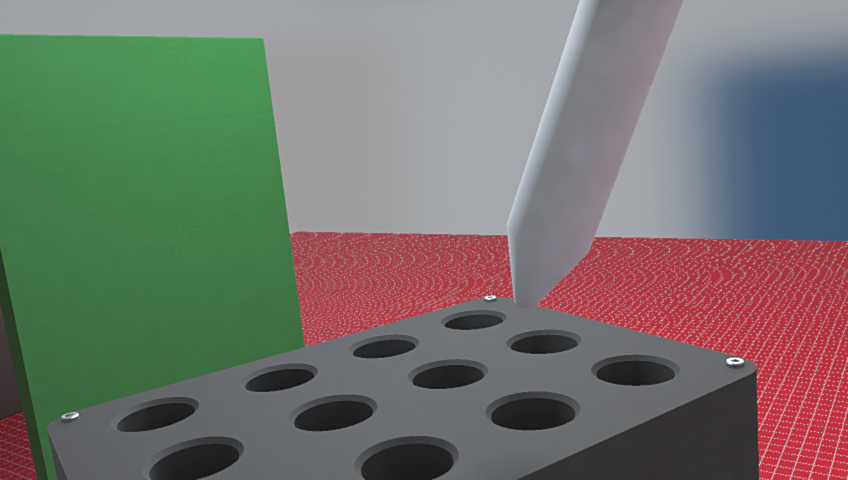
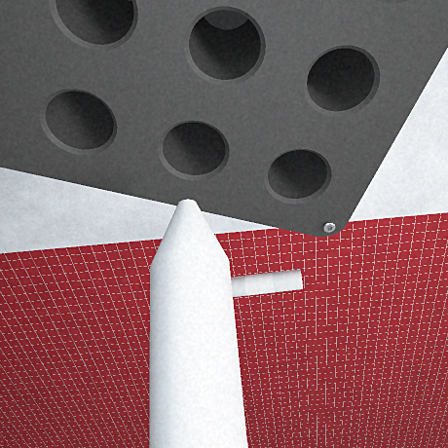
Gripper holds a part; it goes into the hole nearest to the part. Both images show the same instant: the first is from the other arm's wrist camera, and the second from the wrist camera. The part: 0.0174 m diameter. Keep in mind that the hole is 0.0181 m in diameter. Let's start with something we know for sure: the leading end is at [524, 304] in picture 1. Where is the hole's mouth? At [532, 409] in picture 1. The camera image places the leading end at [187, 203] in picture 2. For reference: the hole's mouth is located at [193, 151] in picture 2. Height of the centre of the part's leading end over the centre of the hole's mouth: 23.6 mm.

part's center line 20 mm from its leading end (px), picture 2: [191, 284]
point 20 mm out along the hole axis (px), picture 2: [188, 194]
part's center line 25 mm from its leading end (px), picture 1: [562, 194]
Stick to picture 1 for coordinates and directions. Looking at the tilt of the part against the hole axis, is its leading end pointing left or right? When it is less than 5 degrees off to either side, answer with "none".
left
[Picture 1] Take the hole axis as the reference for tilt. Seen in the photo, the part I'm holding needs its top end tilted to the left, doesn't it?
Yes
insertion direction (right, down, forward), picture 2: [-0.04, -0.54, 0.84]
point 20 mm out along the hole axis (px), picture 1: [525, 320]
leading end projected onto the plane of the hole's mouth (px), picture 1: [532, 409]
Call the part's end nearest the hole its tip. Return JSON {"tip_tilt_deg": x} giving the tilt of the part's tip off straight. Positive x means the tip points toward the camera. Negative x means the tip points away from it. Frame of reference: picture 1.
{"tip_tilt_deg": -8}
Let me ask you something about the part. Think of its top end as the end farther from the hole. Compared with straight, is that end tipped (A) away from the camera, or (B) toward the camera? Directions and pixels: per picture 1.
B
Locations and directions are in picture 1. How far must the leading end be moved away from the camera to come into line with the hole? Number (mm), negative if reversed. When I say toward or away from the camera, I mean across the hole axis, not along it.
0.0
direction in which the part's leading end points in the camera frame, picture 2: [-0.13, -0.82, 0.56]
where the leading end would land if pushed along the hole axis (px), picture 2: [193, 151]
